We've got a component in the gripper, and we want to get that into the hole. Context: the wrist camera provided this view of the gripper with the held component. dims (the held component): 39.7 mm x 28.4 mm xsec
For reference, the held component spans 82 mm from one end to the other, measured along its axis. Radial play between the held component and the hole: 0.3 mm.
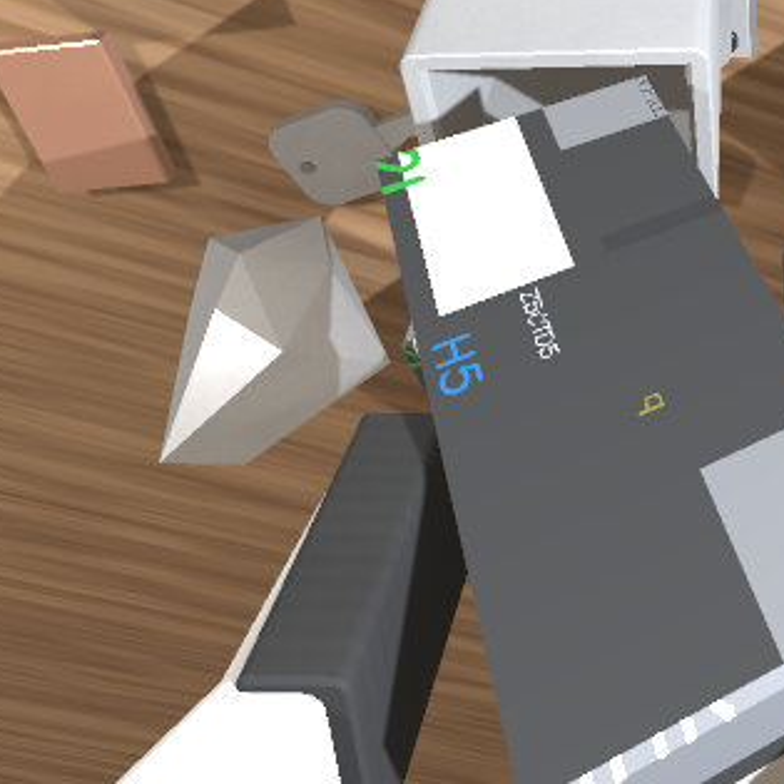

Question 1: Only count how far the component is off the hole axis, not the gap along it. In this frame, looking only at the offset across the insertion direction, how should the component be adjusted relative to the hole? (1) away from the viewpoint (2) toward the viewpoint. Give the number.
1
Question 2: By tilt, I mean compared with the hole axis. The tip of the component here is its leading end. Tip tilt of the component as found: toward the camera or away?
As found, the tip is tilted 8° away from the camera.
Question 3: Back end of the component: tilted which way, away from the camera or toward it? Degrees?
Toward the camera, 8°
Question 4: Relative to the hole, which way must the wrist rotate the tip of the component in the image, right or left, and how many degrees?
Right, 23 degrees
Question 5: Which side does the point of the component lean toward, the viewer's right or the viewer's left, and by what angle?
The viewer's left, 23°
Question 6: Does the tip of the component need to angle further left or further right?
Further right
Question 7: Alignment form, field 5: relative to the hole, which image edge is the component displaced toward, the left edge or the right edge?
Left edge
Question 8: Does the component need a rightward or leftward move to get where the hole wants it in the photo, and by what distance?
Rightward, 4.6 mm
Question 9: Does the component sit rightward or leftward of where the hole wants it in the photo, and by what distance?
Leftward, 4.6 mm
